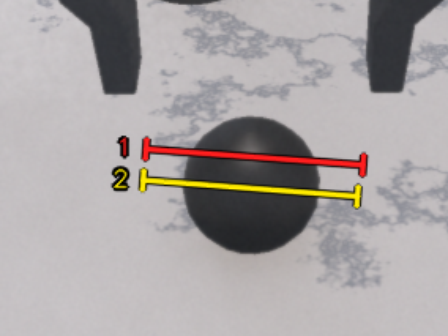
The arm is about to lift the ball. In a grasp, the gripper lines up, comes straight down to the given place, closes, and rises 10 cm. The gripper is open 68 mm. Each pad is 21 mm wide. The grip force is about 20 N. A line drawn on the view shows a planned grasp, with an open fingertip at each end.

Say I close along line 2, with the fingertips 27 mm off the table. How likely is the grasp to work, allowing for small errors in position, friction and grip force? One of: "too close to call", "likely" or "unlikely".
likely
